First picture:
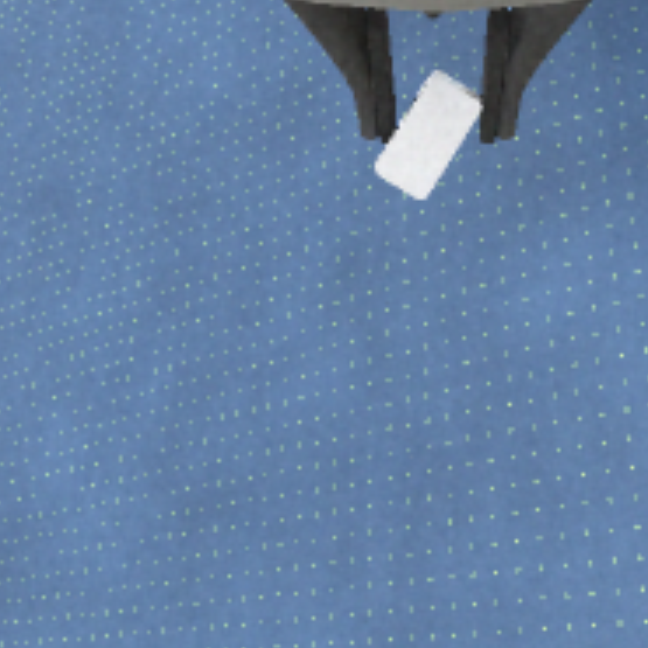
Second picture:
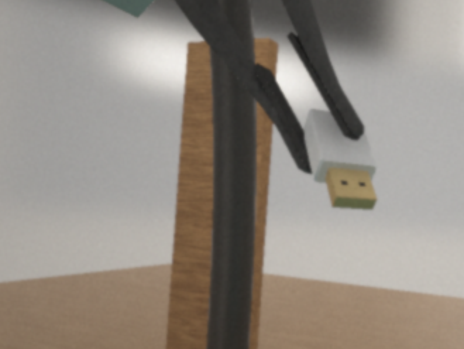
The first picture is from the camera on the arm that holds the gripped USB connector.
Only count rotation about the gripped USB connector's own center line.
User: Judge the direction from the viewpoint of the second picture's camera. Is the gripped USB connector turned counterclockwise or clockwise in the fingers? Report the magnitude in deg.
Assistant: 32 degrees counterclockwise
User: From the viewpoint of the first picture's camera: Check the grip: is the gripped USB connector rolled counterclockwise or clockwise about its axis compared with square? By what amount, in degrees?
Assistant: 32 degrees clockwise
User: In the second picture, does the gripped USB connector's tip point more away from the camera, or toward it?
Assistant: Toward
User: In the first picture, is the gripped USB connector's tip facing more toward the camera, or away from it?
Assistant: Away
